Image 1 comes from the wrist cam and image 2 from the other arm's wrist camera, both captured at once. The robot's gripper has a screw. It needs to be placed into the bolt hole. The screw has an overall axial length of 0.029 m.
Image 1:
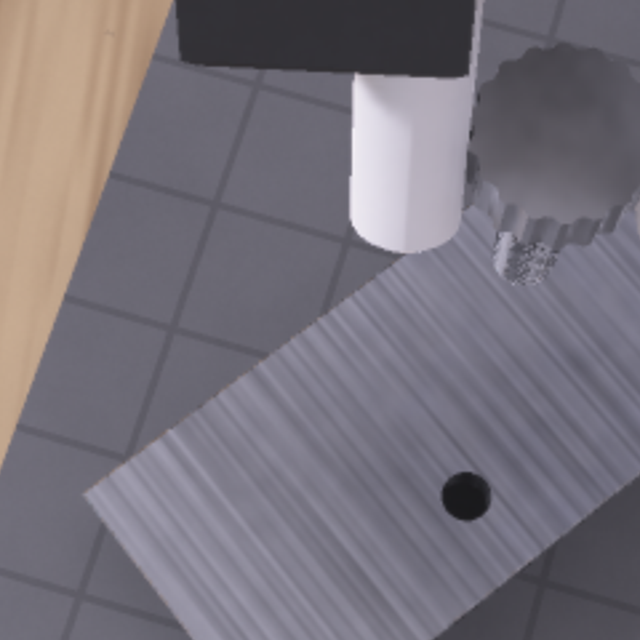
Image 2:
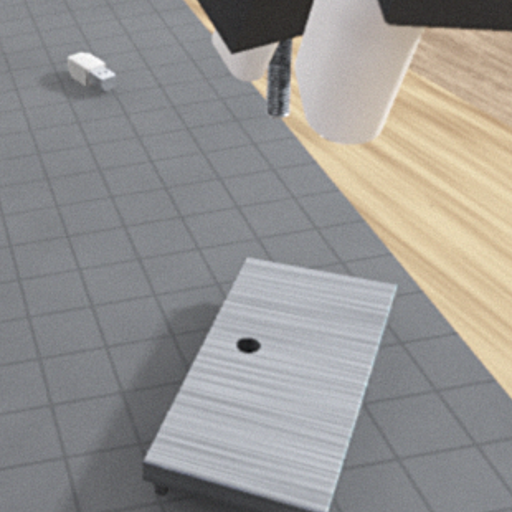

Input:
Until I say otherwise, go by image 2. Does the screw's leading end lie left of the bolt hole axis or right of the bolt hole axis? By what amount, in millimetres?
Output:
right, 5 mm
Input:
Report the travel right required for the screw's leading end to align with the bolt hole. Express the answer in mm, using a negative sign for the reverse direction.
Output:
-5
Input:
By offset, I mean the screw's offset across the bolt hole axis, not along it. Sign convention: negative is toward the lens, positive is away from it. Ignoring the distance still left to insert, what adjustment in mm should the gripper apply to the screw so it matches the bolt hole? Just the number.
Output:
3
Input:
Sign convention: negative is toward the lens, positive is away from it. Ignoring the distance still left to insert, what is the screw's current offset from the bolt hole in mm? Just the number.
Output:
-3
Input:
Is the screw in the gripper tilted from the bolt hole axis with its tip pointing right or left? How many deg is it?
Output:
right, 1°
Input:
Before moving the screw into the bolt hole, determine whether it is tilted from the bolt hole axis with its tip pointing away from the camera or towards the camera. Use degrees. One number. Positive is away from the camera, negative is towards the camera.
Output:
-3
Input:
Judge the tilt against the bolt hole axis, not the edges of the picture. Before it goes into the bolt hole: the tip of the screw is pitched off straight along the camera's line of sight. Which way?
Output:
Toward the lens
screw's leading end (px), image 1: [522, 257]
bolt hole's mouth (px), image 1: [466, 496]
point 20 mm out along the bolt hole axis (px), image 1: [479, 464]
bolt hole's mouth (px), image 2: [248, 345]
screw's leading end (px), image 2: [277, 113]
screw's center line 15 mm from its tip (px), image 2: [279, 57]
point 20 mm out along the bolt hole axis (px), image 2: [250, 293]
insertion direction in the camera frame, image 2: [0.12, 0.81, 0.58]
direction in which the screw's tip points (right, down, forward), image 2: [0.12, 0.84, 0.53]
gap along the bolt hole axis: 81 mm
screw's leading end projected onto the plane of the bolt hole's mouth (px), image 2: [263, 353]
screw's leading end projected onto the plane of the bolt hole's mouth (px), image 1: [455, 459]
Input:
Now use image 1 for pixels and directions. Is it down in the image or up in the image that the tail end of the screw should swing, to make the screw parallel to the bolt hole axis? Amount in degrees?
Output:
up, 3°
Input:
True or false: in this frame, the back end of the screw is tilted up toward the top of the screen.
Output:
False
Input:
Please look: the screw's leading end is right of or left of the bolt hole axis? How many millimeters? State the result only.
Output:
left, 2 mm
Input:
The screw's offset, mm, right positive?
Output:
-2 mm
